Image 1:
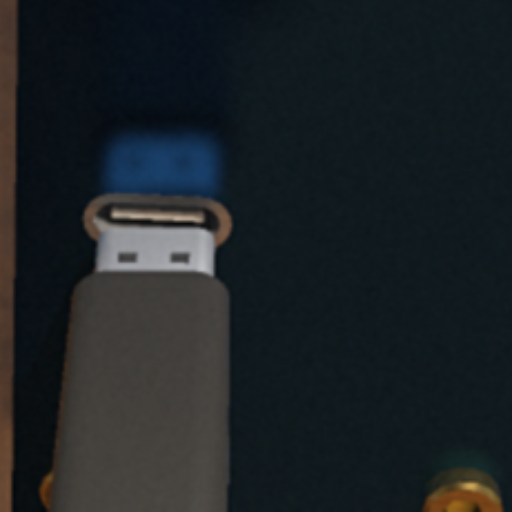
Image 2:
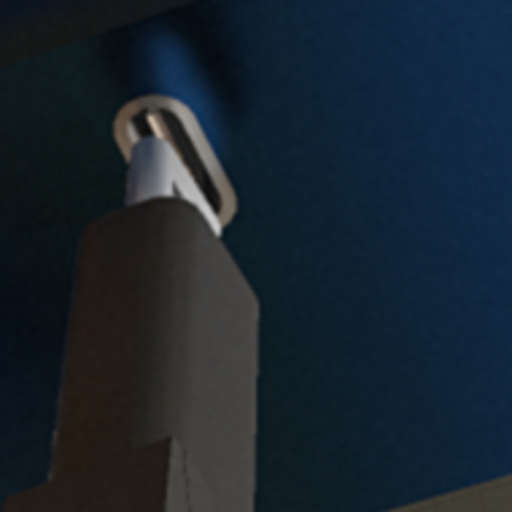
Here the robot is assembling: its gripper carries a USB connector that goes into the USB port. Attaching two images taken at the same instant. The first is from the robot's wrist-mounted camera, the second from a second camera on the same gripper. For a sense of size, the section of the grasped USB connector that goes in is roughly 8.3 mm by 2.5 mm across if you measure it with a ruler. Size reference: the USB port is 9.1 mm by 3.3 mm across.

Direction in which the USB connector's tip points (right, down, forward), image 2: [0.05, -0.48, 0.88]
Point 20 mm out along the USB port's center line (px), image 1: [144, 425]

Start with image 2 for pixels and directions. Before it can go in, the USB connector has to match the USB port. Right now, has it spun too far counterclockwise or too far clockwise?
counterclockwise

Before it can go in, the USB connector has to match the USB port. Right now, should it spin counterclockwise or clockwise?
clockwise
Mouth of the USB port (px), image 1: [157, 221]
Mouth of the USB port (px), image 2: [175, 166]
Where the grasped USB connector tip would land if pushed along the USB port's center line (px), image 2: [175, 166]
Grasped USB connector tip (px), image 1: [156, 239]
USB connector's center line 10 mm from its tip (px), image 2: [166, 307]
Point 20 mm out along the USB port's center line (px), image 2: [170, 413]
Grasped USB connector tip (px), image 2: [175, 187]

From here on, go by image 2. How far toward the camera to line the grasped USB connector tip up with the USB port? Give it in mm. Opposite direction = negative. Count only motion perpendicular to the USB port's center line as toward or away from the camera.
0.0

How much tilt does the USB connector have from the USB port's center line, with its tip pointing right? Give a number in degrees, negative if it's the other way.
2

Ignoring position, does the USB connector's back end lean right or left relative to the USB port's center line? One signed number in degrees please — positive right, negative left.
-2
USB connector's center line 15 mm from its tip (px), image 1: [146, 396]
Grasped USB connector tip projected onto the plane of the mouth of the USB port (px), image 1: [157, 221]
